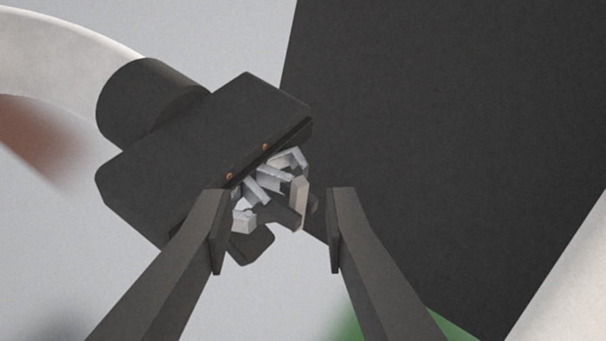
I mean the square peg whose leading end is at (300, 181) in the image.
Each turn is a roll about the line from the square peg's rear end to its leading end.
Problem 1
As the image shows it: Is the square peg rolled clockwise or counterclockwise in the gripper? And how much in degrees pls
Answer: 23 deg clockwise
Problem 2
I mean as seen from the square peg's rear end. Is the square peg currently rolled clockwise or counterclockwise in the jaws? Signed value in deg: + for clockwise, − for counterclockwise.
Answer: -23
